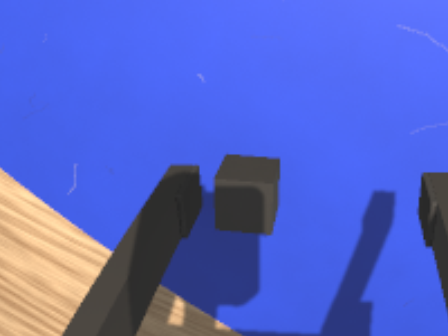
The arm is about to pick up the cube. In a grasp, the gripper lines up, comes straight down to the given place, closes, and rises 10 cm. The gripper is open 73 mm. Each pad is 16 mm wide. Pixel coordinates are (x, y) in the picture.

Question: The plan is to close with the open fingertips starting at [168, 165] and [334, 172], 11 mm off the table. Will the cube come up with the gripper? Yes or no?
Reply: Yes
